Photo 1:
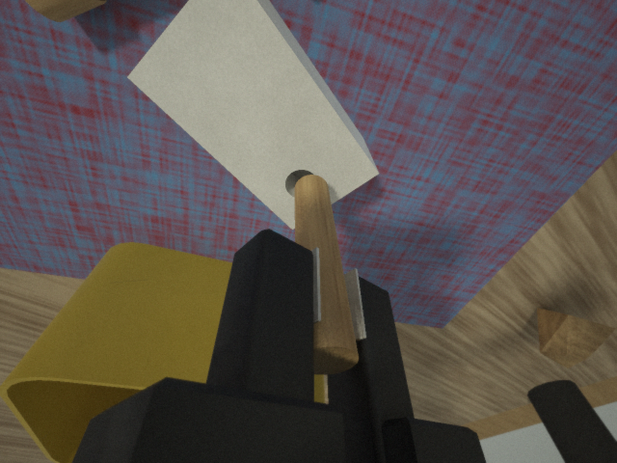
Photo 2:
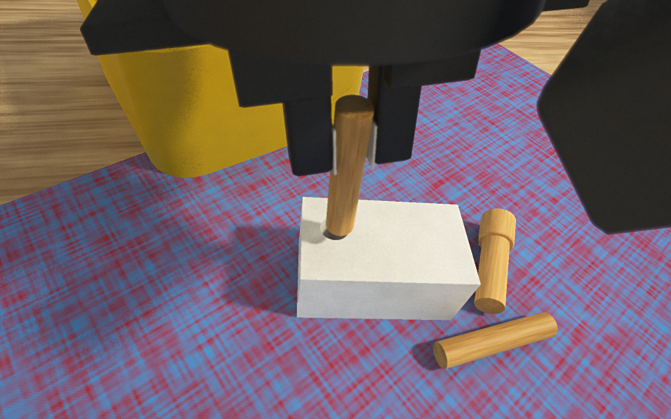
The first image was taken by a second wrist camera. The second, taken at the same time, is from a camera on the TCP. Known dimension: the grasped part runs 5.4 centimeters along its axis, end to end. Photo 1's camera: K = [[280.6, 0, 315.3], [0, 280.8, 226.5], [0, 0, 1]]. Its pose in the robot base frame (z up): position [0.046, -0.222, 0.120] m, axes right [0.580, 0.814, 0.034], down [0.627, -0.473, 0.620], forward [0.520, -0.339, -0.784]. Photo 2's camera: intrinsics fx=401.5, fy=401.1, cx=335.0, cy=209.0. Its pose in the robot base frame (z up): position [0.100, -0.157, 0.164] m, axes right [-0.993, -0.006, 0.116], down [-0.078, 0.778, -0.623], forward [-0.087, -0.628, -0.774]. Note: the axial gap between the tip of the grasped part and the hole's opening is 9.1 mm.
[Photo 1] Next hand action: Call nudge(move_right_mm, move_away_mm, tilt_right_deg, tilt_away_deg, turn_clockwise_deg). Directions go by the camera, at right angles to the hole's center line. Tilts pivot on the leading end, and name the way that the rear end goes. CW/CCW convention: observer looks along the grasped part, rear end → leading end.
nudge(-3.2, 3.5, -2, -2, 0)
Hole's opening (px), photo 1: (301, 184)
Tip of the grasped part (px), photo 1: (311, 189)
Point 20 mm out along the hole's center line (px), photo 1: (301, 218)
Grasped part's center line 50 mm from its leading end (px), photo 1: (325, 338)
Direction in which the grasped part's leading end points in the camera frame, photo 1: [-0.06, -0.65, 0.76]
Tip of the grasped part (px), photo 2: (339, 224)
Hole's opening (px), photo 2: (334, 228)
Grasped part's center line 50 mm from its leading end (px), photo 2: (353, 118)
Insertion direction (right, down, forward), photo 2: [-0.12, 0.62, 0.77]
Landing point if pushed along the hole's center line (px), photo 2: (337, 237)
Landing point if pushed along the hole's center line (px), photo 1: (310, 176)
